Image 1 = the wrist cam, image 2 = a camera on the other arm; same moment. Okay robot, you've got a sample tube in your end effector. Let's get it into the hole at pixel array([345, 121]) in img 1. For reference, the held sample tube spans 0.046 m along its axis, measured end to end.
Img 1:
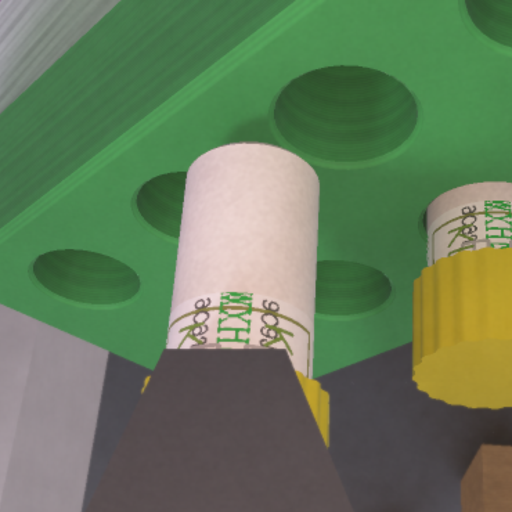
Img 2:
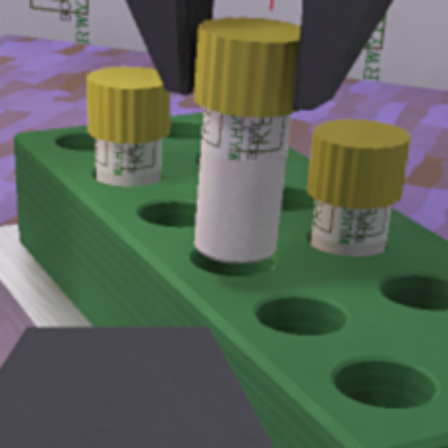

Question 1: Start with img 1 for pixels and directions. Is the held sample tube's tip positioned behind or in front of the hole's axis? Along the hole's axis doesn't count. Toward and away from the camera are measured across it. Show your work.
Img 1: tip at (253, 179), hole at (345, 121)
Img 2: tip at (234, 249), hole at (233, 258)
Let g be the gap along the axis, d the offset away from img 1's camera, and s the offset to the right in img 1
s ≈ -11.7 mm
In img 1 it looks 8.0 mm out along the axis: 0.76 g + 0.65 d + 0.04 s = 8.0
In img 2 it looks 0.2 mm across the axis (right is positive): 0.94 d + 0.33 s = 0.2
Solving: g = 7.4 mm, d = 4.3 mm
=> behind
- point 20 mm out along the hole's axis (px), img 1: (339, 246)
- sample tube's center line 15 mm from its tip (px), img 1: (245, 275)
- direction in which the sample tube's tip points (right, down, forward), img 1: [0.07, -0.89, 0.45]
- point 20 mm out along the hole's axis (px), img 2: (238, 174)
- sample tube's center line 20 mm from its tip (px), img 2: (243, 159)
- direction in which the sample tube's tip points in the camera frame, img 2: [-0.05, 0.83, 0.56]
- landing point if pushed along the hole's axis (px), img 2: (232, 280)
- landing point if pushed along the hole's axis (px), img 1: (257, 136)
